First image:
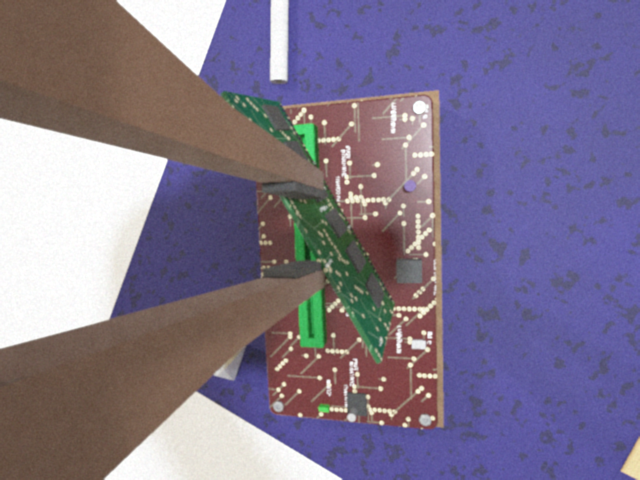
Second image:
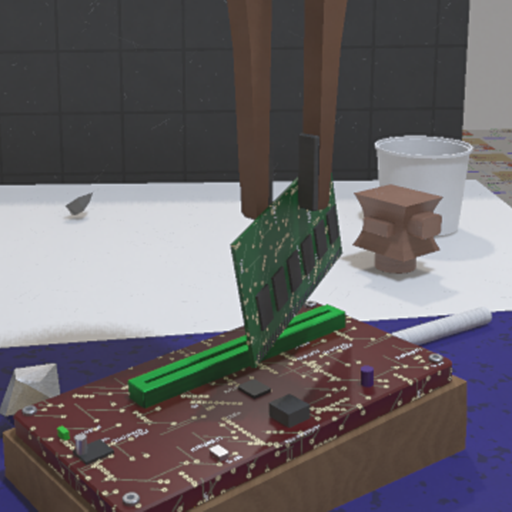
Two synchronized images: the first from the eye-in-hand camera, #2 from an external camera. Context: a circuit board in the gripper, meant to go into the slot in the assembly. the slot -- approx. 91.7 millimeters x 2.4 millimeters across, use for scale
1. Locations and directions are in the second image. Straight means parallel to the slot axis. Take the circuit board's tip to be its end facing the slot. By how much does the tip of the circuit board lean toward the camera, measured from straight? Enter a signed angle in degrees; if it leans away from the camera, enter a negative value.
-4°

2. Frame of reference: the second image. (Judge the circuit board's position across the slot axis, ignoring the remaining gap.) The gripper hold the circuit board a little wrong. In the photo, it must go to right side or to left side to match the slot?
Left side

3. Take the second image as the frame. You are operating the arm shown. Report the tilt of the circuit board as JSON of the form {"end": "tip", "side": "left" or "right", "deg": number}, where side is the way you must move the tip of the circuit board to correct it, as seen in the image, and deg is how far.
{"end": "tip", "side": "left", "deg": 6}

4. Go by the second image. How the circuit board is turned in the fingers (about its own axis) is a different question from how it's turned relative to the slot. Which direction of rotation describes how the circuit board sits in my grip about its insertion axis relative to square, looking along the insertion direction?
Counterclockwise

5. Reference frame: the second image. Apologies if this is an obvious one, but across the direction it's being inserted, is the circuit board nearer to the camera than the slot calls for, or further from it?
nearer

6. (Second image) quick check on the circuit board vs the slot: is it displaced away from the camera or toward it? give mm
toward the camera, 4.8 mm

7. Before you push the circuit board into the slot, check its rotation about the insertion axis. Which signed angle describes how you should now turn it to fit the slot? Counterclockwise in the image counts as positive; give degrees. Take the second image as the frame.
-27°

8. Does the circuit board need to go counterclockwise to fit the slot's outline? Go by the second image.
No
